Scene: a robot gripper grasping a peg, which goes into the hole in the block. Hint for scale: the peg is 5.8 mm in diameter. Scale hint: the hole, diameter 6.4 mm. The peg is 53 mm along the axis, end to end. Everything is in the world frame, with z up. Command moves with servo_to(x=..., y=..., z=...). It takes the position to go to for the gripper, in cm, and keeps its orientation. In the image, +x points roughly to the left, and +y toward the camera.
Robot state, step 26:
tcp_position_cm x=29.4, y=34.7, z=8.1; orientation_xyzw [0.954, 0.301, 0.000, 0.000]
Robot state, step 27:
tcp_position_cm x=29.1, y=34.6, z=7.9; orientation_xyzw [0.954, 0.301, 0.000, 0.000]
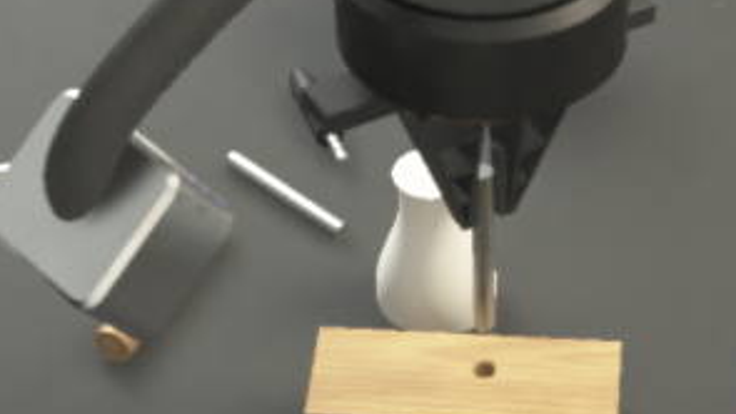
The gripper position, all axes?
x=29.1, y=34.6, z=7.9
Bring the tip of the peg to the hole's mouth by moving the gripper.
servo_to(x=29.1, y=34.6, z=6.5)
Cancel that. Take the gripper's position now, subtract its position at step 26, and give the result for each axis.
x=-0.3, y=-0.1, z=-0.2
